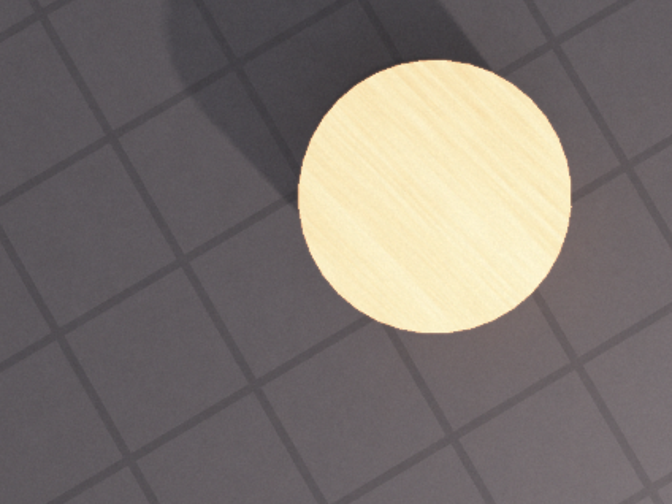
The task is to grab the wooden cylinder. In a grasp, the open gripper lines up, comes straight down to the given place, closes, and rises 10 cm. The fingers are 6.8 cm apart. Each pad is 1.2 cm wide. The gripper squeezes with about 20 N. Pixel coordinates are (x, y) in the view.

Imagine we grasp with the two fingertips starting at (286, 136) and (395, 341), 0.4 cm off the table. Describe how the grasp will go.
It slips out as the fingers close.
